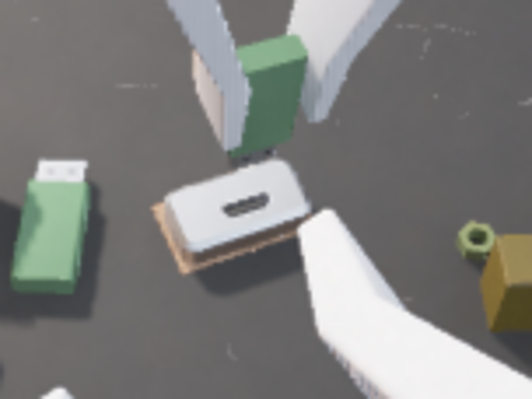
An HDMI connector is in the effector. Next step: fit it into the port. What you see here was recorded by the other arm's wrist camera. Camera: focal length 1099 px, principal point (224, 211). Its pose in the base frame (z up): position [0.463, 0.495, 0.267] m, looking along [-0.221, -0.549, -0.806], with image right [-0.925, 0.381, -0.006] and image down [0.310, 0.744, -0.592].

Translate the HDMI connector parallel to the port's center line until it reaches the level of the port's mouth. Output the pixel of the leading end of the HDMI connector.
(247, 206)

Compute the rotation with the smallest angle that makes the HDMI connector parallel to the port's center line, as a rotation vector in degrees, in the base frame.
[0, 3, 0]

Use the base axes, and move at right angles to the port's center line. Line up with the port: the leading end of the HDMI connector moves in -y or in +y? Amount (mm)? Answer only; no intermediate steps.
-y, 0.1 mm

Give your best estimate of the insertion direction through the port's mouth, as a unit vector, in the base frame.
[0.00, -0.10, -0.99]

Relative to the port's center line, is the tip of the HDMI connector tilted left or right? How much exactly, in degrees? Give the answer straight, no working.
left, 2 degrees

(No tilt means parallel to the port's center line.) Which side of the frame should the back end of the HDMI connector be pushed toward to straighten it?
Left

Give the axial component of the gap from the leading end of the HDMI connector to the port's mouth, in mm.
25.2 mm

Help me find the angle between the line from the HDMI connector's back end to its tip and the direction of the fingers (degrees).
8 degrees

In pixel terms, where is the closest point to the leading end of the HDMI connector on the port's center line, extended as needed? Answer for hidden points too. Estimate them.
(251, 157)

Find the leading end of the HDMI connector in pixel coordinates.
(252, 157)

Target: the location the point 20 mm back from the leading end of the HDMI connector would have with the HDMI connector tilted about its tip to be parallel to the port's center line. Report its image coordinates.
(256, 114)

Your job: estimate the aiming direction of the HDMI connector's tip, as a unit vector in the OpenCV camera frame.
[-0.08, 0.53, 0.85]

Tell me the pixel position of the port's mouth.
(246, 205)
